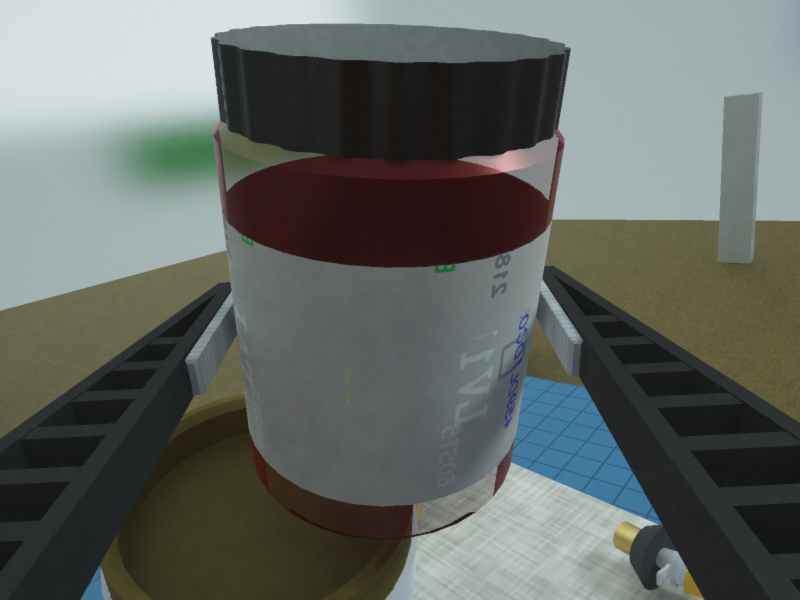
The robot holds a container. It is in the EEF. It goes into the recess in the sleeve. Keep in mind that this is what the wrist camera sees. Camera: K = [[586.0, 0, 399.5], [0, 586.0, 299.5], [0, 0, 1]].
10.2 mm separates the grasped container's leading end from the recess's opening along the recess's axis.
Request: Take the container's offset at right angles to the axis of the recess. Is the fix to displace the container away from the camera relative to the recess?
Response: No

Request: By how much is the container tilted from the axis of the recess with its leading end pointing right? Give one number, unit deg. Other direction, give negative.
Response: 0

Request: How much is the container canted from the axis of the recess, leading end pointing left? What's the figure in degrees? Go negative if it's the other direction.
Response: 0

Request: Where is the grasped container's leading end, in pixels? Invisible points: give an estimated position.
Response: x=383, y=437

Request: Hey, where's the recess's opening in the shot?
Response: x=262, y=485

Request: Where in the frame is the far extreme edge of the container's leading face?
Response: x=370, y=368

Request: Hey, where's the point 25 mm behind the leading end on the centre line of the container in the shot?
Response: x=385, y=349

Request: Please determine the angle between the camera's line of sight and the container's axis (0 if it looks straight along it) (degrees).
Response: 47

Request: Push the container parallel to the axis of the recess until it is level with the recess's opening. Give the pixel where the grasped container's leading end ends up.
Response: x=382, y=469
